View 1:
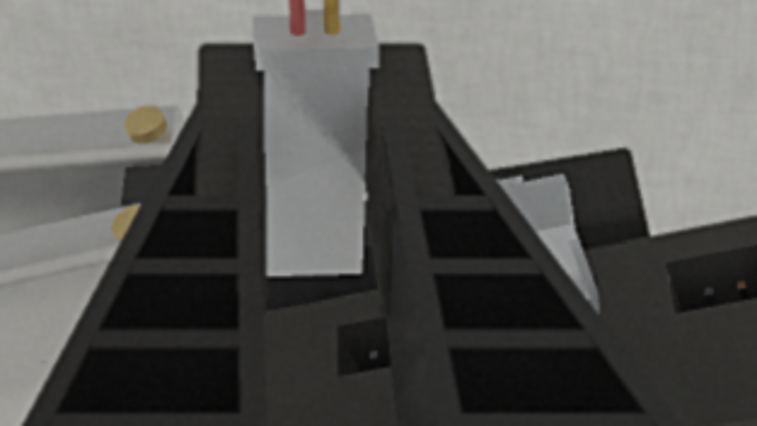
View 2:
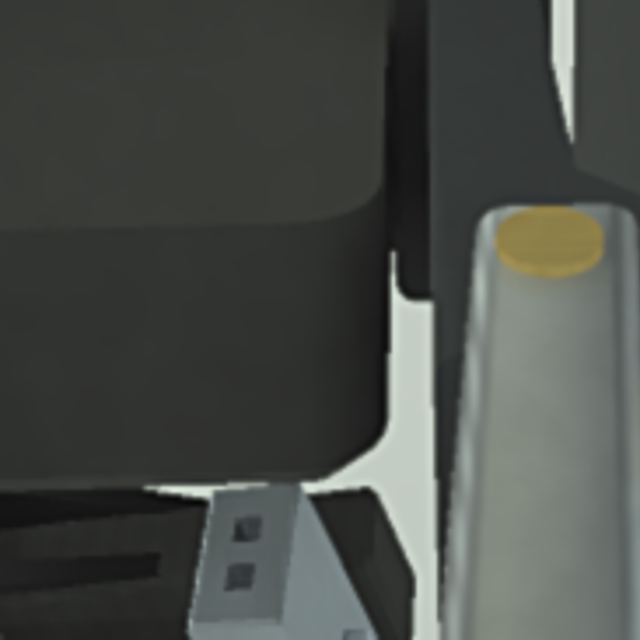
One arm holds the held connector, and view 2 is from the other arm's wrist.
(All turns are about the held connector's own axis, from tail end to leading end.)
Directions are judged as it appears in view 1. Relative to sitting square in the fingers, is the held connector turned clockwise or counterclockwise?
counterclockwise

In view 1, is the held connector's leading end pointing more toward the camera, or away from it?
away

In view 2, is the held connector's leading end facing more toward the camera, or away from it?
toward
